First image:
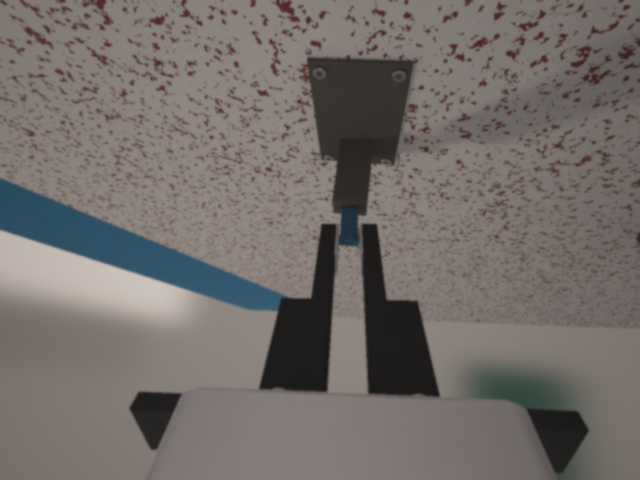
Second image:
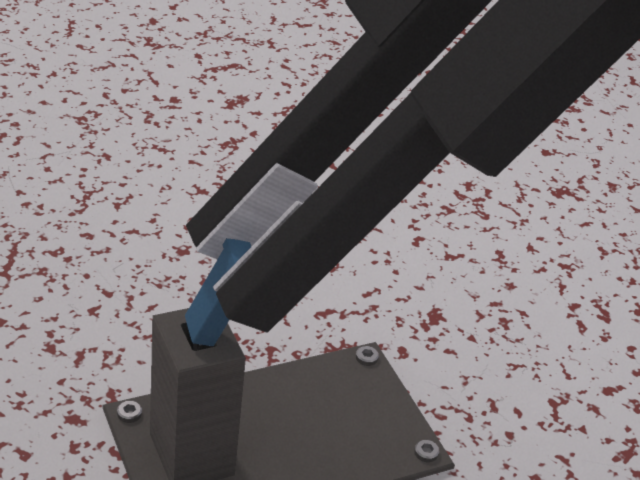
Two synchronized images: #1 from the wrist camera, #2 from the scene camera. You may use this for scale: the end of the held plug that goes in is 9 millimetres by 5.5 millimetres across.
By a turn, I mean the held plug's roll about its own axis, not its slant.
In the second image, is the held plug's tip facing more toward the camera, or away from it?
away

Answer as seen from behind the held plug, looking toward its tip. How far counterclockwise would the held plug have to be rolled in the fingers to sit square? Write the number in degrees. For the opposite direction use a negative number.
6.5
